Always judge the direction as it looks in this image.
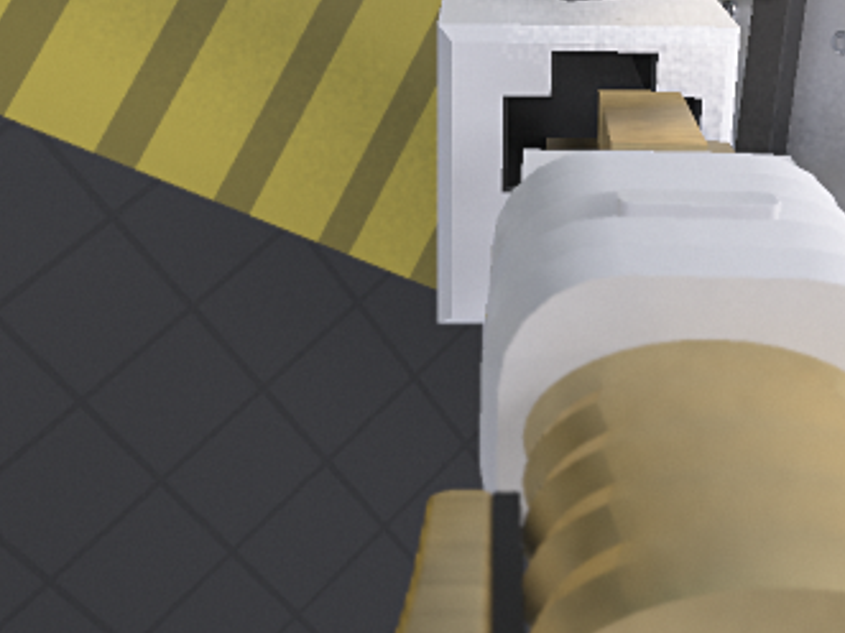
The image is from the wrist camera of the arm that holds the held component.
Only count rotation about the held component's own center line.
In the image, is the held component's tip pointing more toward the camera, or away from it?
away
